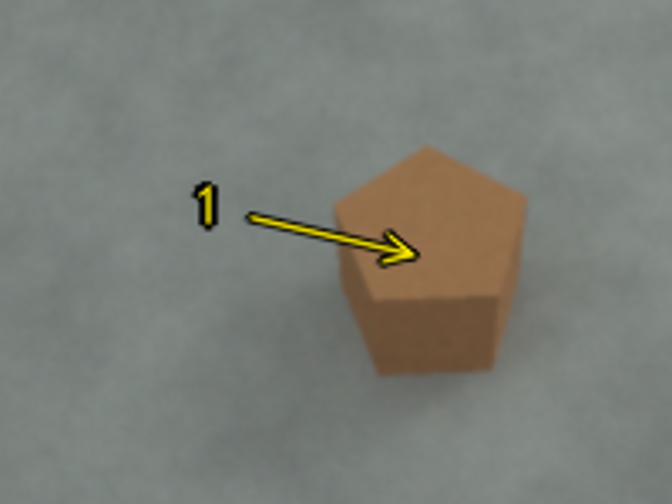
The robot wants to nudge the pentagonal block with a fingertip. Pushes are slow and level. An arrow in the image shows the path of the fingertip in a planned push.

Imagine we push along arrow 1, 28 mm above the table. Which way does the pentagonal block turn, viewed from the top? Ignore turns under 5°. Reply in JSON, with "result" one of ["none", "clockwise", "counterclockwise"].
{"result": "none"}
